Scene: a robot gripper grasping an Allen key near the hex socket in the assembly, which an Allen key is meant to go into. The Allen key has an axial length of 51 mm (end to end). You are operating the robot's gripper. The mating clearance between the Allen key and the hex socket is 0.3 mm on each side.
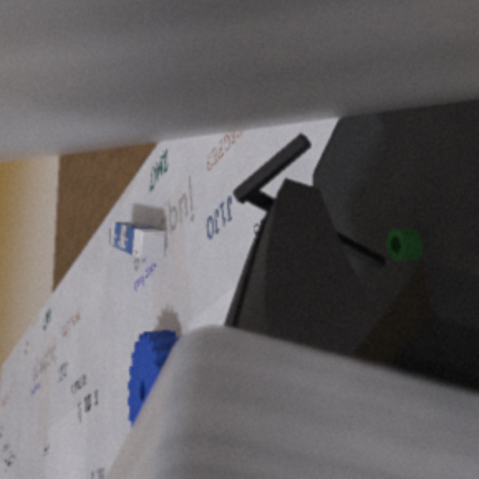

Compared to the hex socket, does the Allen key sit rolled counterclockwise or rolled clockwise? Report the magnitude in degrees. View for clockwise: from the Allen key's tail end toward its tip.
Hard to tell from this view: probably between 10 degrees clockwise and 33 degrees counterclockwise. A closer look or another angle would help.
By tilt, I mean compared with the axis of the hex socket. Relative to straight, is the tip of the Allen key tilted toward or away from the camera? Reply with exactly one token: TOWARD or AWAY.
AWAY
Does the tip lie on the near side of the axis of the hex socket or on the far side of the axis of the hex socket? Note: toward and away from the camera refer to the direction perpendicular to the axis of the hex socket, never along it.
Far side
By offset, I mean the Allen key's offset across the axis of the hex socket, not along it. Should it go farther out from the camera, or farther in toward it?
Farther in toward the camera, 3 mm.
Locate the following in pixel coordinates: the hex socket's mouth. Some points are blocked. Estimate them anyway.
(395, 244)
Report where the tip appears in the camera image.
(380, 262)
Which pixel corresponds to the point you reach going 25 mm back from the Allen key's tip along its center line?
(318, 229)
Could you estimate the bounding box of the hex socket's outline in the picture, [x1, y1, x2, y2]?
[390, 236, 400, 253]
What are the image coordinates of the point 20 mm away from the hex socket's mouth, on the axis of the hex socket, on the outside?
(327, 246)
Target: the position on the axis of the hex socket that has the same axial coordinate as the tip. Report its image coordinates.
(387, 245)
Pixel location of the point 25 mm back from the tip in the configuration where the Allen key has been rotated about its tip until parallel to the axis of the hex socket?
(292, 265)
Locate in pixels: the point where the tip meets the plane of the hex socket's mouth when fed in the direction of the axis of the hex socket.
(389, 262)
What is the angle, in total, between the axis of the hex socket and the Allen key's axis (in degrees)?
26
